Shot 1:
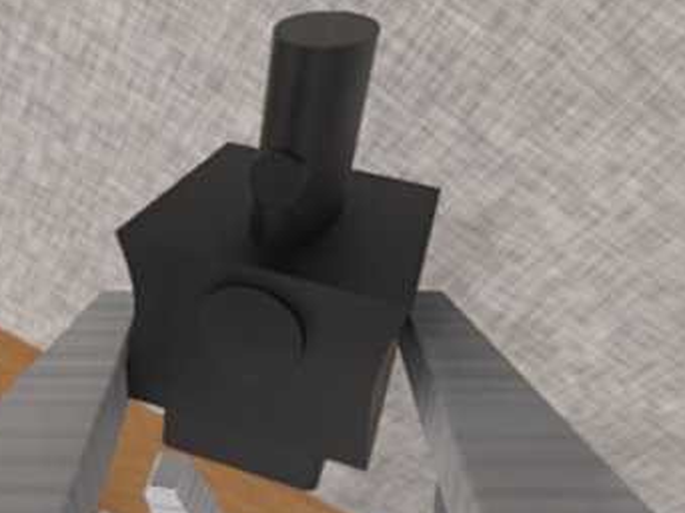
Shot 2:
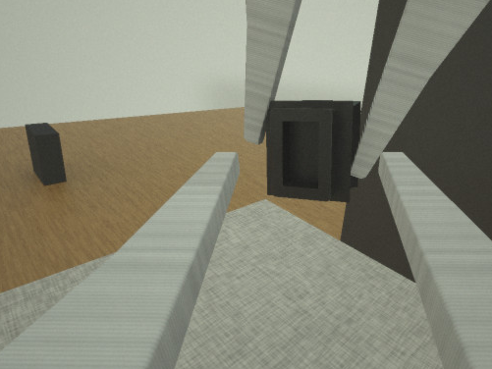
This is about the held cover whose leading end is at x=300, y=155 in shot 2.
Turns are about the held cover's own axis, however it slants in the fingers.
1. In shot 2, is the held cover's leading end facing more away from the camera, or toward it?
Toward
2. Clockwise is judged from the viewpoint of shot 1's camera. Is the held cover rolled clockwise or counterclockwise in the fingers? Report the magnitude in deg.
17° clockwise
